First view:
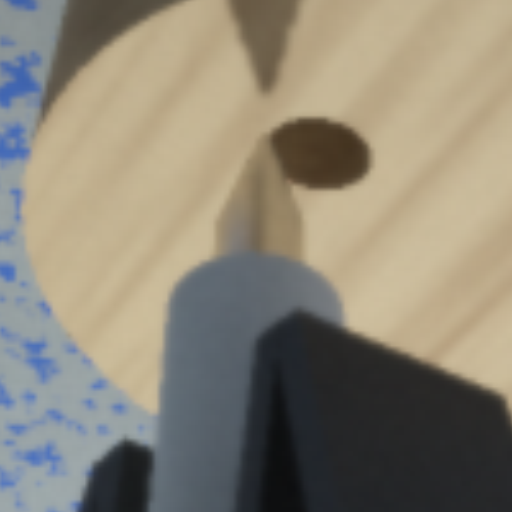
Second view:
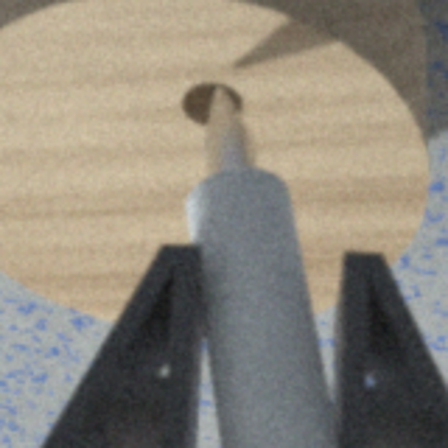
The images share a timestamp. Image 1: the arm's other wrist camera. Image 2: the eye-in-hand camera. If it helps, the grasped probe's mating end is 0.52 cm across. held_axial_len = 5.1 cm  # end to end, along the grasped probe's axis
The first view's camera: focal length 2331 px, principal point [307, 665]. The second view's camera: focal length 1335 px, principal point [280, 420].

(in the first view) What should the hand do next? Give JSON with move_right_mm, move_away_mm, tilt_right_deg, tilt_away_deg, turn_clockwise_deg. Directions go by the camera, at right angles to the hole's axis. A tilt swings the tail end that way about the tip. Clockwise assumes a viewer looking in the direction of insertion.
{"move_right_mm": 3.4, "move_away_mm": 2.7, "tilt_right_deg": -5, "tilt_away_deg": 9, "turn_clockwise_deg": 0}
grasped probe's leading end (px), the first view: [264, 139]
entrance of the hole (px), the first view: [318, 154]
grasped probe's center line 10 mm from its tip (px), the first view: [258, 255]
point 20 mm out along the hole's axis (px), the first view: [273, 422]
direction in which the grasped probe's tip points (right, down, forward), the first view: [0.02, -0.80, 0.60]
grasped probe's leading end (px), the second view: [219, 89]
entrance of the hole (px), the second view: [213, 105]
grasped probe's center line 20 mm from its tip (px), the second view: [245, 243]
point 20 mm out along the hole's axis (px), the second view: [201, 255]
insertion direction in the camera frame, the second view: [0.03, -0.85, 0.52]
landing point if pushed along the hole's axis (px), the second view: [220, 75]
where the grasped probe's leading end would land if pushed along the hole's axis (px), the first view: [269, 115]
